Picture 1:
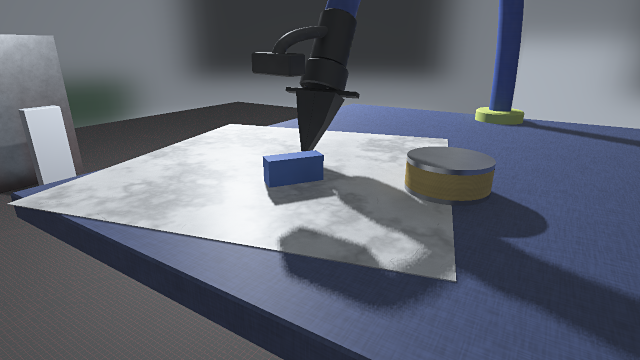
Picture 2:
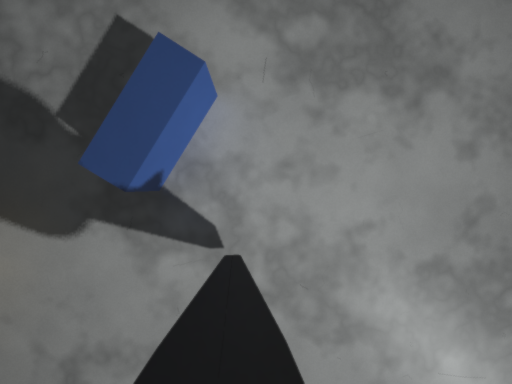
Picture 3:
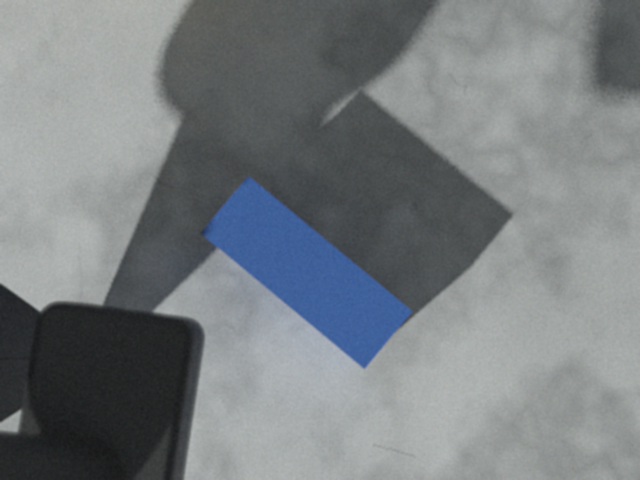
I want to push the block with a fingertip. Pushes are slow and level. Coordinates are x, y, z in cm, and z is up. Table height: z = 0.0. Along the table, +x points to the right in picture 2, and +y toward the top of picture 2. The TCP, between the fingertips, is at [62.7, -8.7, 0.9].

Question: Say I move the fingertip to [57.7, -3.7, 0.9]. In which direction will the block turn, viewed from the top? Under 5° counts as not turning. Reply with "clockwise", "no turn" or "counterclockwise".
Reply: clockwise
